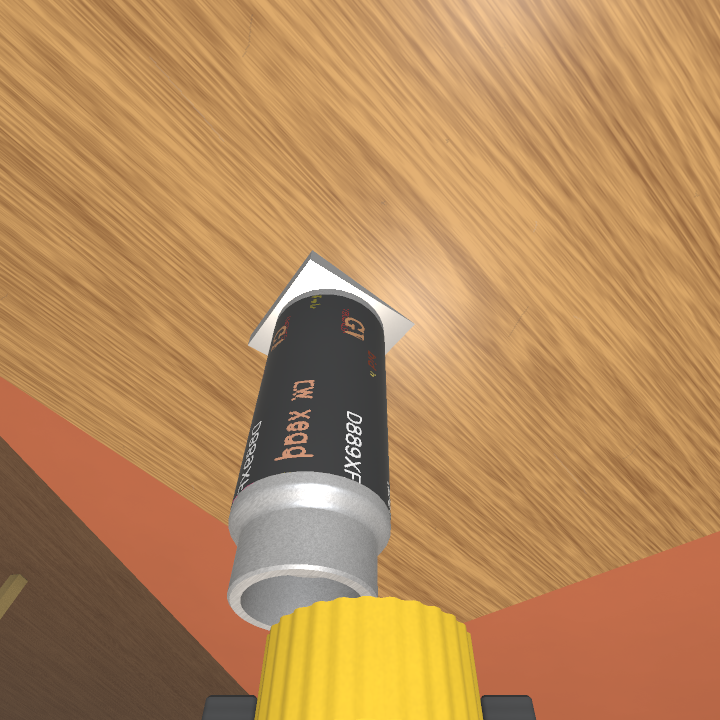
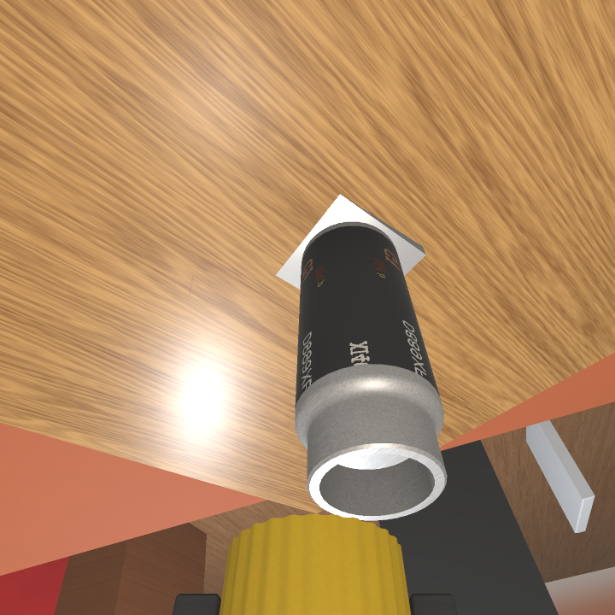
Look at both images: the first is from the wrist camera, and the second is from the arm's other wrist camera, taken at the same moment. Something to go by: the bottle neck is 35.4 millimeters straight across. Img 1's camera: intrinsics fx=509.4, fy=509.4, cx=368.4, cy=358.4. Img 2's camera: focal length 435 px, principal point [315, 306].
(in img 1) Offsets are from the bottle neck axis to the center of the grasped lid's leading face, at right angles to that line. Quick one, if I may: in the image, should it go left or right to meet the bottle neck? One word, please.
left
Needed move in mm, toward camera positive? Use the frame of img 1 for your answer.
-10.1 mm
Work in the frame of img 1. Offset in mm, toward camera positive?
10.1 mm
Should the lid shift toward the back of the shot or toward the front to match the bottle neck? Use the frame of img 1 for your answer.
Toward the back
